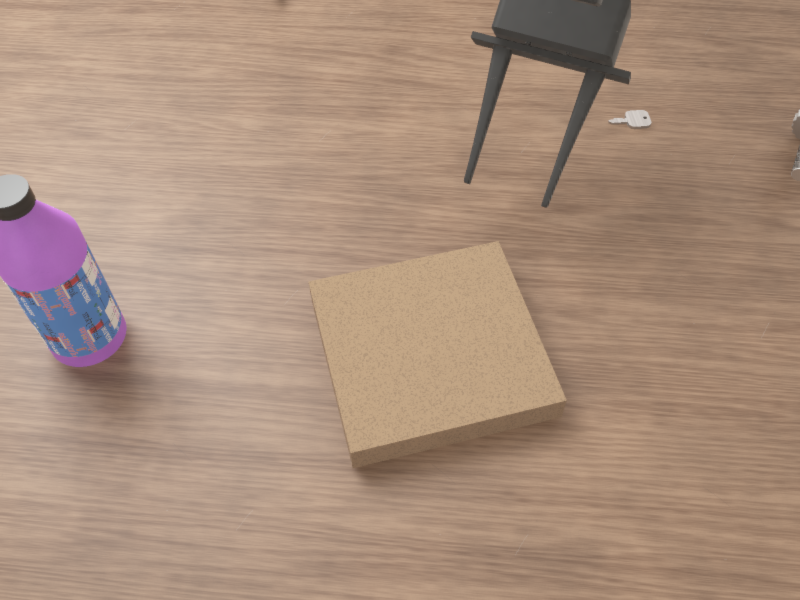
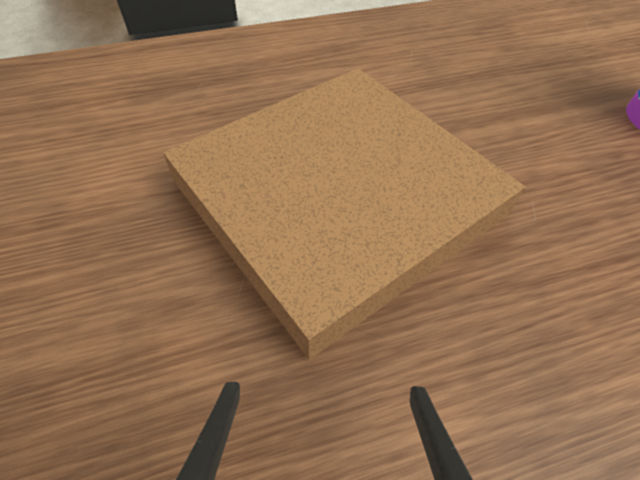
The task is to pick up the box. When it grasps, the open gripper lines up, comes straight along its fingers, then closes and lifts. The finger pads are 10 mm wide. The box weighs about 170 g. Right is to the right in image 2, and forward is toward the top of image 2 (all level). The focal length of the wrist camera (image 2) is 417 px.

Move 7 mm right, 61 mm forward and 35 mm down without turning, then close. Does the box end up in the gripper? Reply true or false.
false
